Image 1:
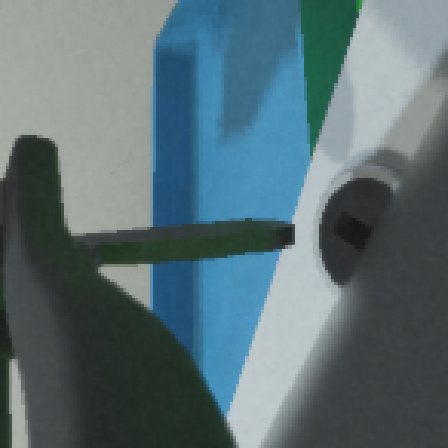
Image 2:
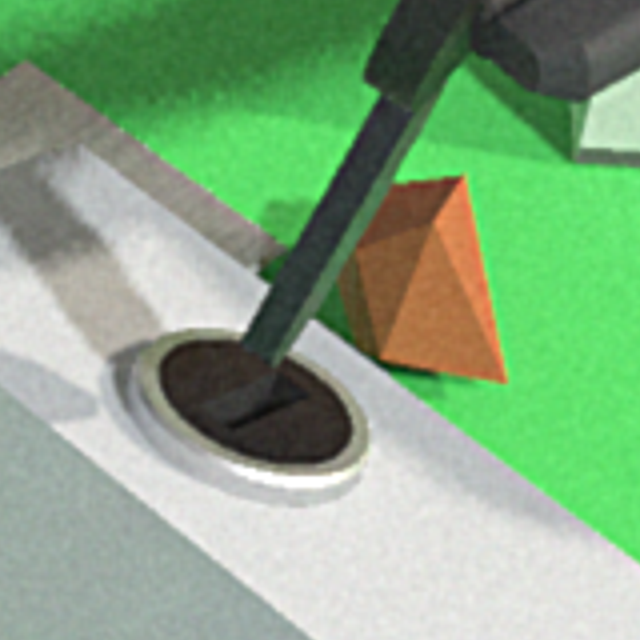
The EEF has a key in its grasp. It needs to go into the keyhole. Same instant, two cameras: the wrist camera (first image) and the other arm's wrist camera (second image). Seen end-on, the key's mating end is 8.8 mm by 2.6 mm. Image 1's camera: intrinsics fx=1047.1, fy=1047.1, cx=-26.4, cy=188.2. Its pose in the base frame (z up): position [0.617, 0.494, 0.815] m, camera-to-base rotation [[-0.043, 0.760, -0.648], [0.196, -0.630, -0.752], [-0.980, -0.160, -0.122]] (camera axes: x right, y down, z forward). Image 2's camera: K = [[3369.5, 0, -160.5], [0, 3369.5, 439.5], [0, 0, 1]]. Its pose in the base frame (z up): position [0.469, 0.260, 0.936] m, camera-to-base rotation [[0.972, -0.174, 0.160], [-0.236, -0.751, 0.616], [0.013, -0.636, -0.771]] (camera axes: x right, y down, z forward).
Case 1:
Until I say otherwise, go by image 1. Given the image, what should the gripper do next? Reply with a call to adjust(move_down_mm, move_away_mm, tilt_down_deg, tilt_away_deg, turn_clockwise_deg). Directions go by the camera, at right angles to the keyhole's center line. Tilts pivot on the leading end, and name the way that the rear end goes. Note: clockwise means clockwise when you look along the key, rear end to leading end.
adjust(0.5, -4.9, -6, -8, 15)
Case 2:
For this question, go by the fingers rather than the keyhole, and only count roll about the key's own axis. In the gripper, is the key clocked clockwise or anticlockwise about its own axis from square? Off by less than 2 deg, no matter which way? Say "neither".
Anticlockwise
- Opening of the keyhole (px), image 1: [363, 237]
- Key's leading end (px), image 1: [288, 232]
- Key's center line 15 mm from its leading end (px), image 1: [179, 243]
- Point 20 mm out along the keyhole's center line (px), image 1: [232, 236]
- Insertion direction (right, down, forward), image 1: [0.90, 0.03, 0.43]
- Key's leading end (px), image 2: [266, 349]
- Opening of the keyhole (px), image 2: [255, 401]
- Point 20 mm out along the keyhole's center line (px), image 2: [353, 171]
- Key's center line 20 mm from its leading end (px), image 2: [385, 142]
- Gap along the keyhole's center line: 7.3 mm
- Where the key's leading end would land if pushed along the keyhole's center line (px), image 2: [231, 431]
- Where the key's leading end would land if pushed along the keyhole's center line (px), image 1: [333, 233]
